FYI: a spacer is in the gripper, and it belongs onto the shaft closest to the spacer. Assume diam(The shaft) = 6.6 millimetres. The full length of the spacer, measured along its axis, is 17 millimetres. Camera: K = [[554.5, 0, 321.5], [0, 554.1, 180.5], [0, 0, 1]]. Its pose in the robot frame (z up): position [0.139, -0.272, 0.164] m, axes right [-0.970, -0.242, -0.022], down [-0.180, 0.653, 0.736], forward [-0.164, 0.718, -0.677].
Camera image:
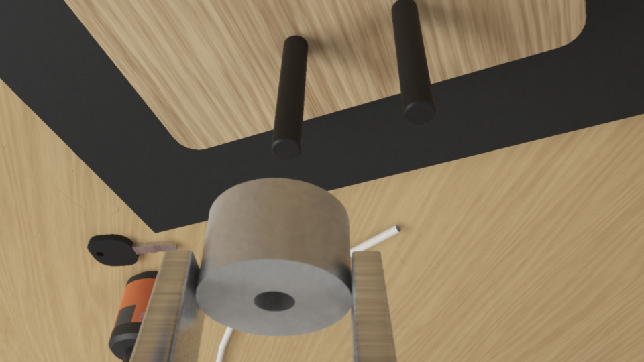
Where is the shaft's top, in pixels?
(285, 150)
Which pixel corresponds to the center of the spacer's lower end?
(279, 222)
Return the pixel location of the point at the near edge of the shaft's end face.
(286, 141)
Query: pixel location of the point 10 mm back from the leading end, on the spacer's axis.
(276, 265)
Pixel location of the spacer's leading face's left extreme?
(209, 217)
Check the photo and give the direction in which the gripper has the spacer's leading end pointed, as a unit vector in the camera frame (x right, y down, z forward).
[0.00, -0.76, 0.65]
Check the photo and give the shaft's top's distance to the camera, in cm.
12.3 cm
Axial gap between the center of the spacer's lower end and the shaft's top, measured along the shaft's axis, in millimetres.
20 mm
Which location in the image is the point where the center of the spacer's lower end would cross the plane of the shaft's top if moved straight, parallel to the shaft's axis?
(286, 152)
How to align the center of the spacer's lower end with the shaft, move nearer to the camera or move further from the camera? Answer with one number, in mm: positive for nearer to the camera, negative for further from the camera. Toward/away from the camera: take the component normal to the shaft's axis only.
1
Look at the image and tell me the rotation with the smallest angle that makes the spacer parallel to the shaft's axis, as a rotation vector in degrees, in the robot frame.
[1, 2, 0]
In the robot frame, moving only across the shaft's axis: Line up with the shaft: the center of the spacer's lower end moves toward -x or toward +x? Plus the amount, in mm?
0 mm
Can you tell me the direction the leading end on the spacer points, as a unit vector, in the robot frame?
[0.03, -0.02, -1.00]
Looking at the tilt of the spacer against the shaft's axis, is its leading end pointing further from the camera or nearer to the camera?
nearer
